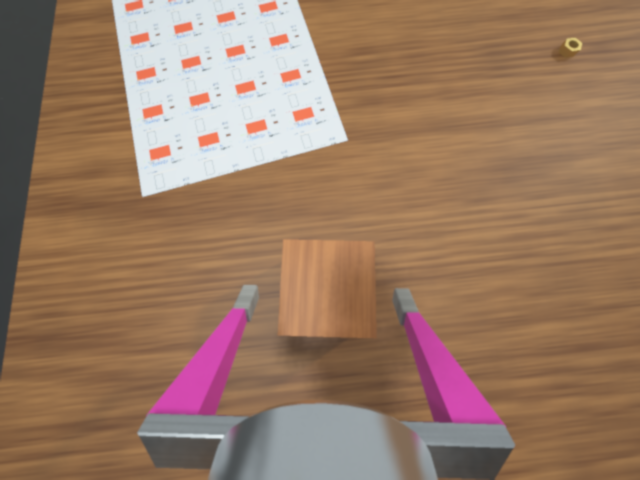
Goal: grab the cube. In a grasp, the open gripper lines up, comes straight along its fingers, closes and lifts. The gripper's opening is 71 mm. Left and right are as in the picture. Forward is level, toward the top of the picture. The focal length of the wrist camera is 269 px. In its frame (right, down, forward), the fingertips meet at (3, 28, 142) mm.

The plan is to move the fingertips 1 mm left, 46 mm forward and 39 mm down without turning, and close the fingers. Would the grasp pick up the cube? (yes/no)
no
